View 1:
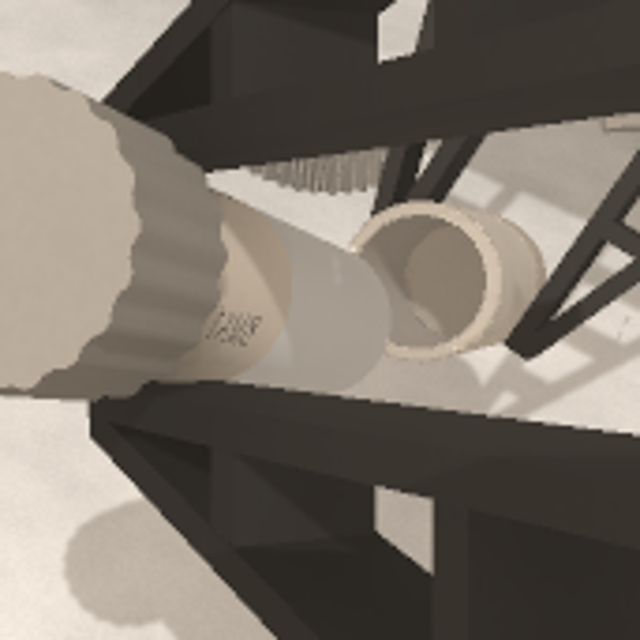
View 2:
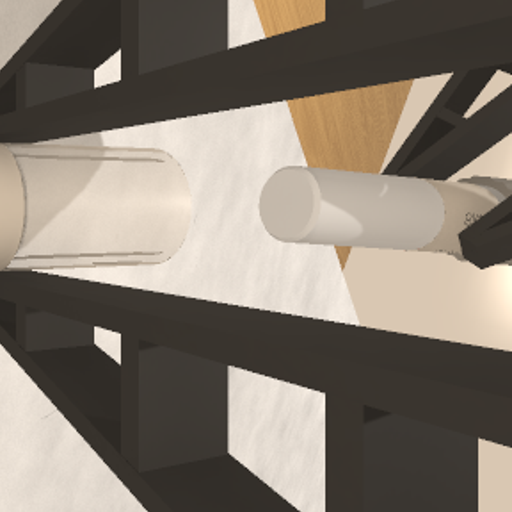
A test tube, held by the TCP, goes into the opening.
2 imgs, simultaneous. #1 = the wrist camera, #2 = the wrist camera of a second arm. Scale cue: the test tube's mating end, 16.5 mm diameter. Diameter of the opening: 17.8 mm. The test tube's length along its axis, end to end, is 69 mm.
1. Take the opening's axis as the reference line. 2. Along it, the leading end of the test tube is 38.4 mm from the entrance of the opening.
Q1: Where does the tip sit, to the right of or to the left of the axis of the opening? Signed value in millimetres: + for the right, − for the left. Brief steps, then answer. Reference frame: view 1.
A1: Tip at (318, 321), opening at (417, 281)
Gap along the axis ≈ 38.4 mm
Pushed straight in, it lands at (402, 312)
Its miss has a component of 15.6 px to the left
Scale that way ≈ 7.51 px/mm
Offset = 15.6 / 7.51 = 2.1 mm
Answer: -2.1

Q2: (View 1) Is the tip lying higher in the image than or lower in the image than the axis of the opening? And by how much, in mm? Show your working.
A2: Tip at (318, 321), opening at (417, 281)
Gap along the axis ≈ 38.4 mm
Pushed straight in, it lands at (402, 312)
Its miss has a component of 30.4 px toward the bottom of the picture
Scale that way ≈ 7.5 px/mm
Offset = 30.4 / 7.5 = 4.1 mm
Answer: 4.1 mm lower

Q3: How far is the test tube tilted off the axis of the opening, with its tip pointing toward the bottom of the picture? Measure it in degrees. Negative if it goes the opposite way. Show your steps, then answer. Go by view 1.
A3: Tip at (318, 321)
50 mm back along its center line: (121, 267)
If it were straight, that would be at (124, 342)
The difference has a component of 74.9 px toward the top of the picture
At about 13.24 px/mm, that's 74.9 / 13.24 = 5.7 mm
Its back end leans asin(5.7 / 50) = 7° that way, so its tip points toward the bottom of the picture
Answer: 7
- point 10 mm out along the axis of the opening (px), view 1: (399, 282)
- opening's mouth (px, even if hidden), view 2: (151, 206)
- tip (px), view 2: (284, 203)
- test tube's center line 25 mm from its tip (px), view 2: (376, 211)
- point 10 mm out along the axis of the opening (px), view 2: (194, 206)
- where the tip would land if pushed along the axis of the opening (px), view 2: (135, 203)

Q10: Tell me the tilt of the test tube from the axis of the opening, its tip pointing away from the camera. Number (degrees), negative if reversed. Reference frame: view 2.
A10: 5

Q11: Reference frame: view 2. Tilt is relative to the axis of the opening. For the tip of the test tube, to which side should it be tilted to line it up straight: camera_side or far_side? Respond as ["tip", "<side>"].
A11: ["tip", "camera_side"]
